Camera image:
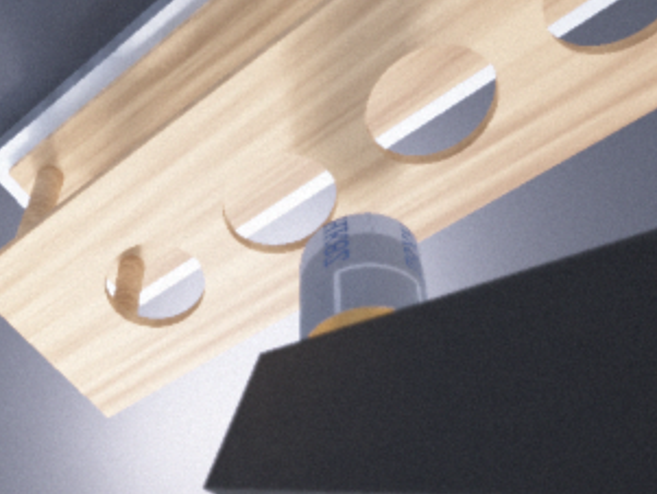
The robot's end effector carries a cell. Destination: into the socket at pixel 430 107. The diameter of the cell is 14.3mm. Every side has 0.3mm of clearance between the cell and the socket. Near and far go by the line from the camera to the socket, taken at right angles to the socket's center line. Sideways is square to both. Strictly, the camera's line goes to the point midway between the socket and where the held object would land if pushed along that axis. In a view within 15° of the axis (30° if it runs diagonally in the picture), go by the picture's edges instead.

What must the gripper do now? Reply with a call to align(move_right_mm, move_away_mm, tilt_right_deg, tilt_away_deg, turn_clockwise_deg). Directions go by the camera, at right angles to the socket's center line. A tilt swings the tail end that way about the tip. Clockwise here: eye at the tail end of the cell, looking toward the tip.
align(11.4, -11.9, 1, 2, 0)
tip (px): (358, 262)
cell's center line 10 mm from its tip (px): (361, 307)
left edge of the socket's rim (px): (366, 127)
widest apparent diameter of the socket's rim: 141 px
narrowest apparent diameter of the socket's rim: 110 px
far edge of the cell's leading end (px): (369, 309)
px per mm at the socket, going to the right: 9.3
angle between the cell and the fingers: 54 deg

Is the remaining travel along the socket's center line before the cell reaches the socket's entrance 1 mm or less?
no
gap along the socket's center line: 10.9 mm
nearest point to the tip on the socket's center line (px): (443, 149)
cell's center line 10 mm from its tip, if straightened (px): (364, 309)
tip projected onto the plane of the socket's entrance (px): (352, 218)
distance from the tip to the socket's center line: 16.5 mm
